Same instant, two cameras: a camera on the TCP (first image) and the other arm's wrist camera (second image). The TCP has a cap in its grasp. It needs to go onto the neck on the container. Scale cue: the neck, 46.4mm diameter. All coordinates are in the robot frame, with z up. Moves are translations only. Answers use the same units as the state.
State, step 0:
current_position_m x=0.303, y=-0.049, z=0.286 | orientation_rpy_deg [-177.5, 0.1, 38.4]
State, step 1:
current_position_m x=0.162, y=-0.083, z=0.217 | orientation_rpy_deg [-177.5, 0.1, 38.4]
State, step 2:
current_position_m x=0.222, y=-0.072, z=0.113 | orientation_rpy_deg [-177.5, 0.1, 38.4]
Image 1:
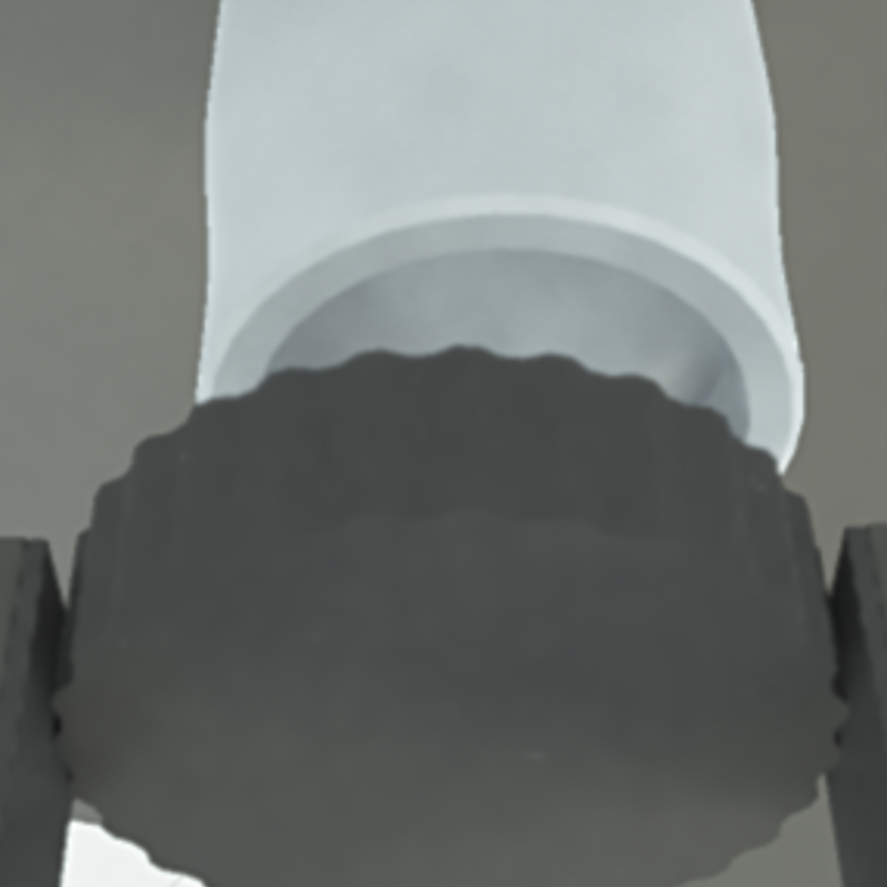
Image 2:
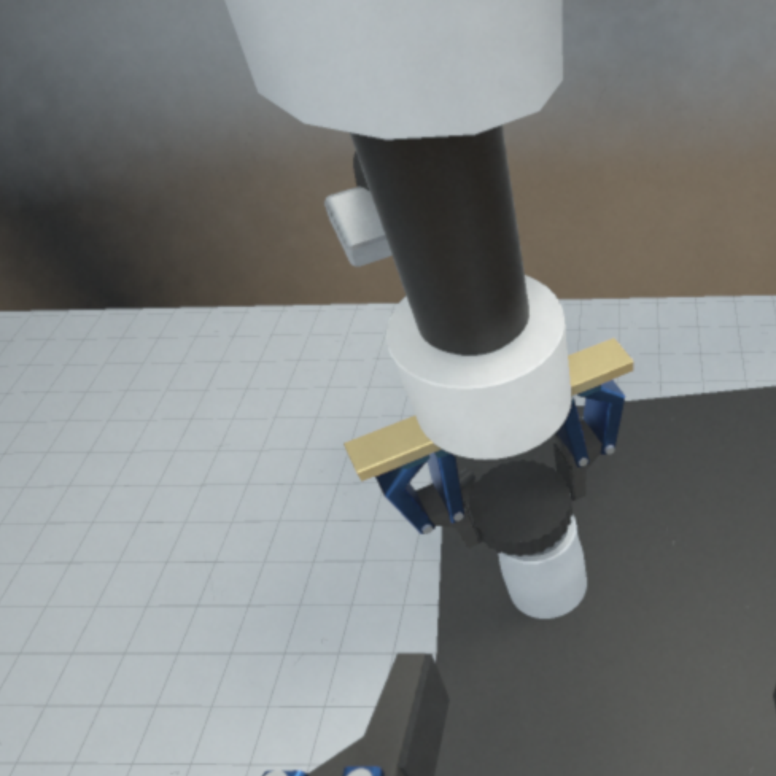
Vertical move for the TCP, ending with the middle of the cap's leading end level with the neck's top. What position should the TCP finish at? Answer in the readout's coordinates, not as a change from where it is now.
x=0.222, y=-0.072, z=0.098
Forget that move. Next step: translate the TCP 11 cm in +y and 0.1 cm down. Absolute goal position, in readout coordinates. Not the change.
x=0.222, y=0.038, z=0.112
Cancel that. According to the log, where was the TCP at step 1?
x=0.162, y=-0.083, z=0.217
